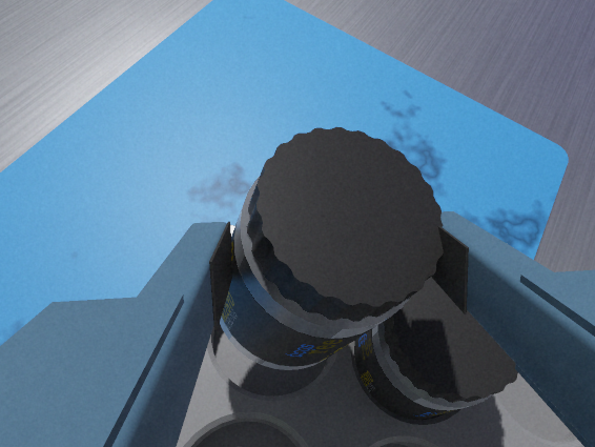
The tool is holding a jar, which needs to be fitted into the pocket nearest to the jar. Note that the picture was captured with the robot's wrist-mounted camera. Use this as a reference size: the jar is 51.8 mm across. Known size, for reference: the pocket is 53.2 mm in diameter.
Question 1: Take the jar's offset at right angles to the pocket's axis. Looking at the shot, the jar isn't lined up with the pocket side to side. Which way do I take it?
Left
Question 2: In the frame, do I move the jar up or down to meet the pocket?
down
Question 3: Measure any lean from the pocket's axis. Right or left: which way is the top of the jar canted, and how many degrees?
Right, 10 degrees
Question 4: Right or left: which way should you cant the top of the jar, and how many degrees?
Left, 10 degrees
